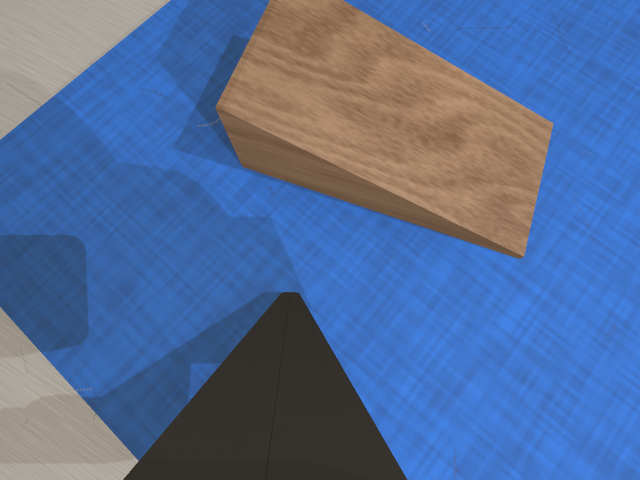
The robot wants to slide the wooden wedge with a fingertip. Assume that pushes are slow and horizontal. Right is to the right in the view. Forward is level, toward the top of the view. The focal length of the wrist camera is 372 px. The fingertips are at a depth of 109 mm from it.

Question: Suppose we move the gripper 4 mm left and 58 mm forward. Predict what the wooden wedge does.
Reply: It slides, and turns clockwise by about 20° (seen from above).
